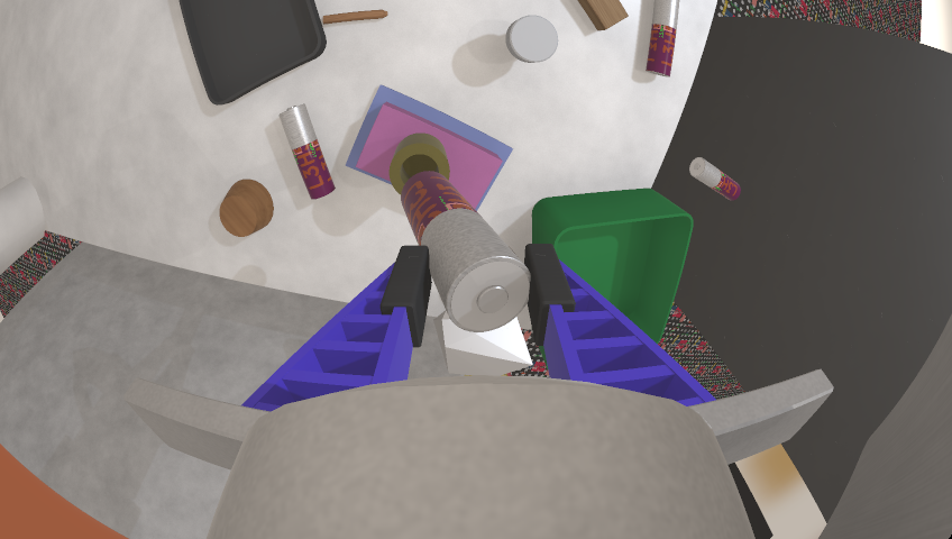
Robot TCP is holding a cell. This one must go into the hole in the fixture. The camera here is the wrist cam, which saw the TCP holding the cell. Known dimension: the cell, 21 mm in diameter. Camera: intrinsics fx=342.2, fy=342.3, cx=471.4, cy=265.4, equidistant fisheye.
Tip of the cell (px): (426, 196)
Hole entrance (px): (419, 172)
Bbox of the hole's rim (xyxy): [400, 154, 438, 191]
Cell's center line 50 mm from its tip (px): (464, 255)
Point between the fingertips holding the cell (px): (477, 264)
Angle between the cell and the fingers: 19°
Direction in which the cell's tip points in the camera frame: [-0.32, -0.50, 0.81]
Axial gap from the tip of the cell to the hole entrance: 66 mm
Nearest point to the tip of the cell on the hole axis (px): (417, 218)
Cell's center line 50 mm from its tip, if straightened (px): (428, 260)
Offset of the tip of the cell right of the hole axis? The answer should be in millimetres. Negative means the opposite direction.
+4
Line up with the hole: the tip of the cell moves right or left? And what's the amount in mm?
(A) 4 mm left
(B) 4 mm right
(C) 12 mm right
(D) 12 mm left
A
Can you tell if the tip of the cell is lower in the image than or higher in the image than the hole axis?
Higher
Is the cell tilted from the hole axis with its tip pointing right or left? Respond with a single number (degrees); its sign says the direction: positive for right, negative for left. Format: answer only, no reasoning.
-11
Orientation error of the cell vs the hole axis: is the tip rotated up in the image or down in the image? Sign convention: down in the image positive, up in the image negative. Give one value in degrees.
0
